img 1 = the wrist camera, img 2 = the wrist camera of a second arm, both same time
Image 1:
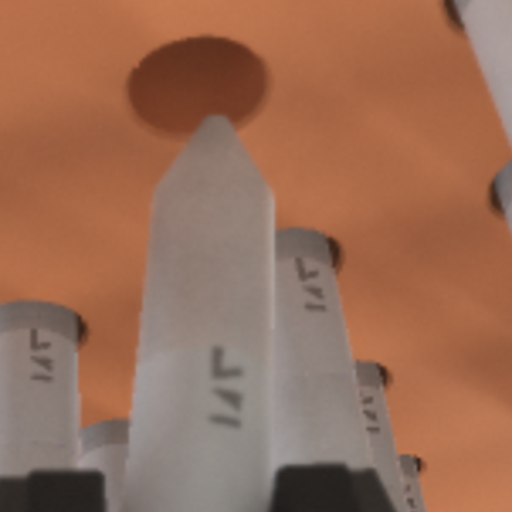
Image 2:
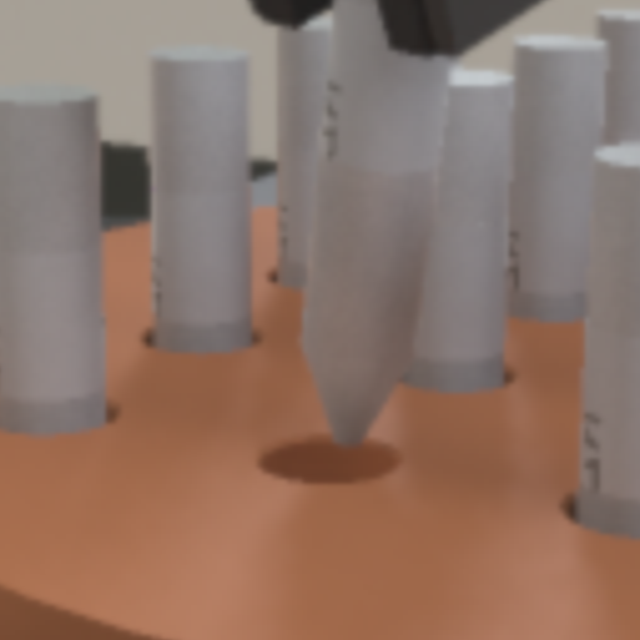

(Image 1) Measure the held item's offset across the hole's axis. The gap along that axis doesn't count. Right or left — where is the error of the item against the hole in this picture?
Right
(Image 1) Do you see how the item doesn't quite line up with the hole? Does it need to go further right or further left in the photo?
It needs to go further left.
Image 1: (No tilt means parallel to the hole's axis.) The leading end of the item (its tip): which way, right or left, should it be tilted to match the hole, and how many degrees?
Left, 8°
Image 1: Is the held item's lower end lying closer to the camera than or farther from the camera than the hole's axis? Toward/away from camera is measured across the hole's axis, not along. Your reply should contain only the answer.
farther
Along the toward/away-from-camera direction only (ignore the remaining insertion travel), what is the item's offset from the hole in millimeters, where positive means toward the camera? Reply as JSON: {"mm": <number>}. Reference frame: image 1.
{"mm": -6}
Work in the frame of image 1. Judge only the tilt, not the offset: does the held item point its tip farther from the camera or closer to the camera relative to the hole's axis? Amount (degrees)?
farther, 2°
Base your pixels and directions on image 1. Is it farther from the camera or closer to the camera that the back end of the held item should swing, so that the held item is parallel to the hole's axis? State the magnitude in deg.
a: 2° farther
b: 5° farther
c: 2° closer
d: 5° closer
a
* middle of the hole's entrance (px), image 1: (198, 91)
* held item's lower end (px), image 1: (216, 124)
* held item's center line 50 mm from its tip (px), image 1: (200, 451)
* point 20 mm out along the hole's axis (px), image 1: (216, 208)
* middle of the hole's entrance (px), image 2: (328, 458)
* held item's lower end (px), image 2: (347, 440)
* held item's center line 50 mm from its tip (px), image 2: (387, 86)
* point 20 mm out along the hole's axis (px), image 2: (329, 313)
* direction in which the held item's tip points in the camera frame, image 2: [-0.13, 0.91, 0.39]
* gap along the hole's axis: 0 mm
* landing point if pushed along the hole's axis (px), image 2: (347, 443)
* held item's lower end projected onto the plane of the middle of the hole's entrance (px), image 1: (215, 122)
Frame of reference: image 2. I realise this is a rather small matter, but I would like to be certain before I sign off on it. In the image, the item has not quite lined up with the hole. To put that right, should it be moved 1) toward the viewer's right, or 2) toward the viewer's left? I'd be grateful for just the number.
2
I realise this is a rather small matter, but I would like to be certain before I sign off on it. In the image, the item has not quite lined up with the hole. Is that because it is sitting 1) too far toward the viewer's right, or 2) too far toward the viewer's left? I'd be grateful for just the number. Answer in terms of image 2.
1
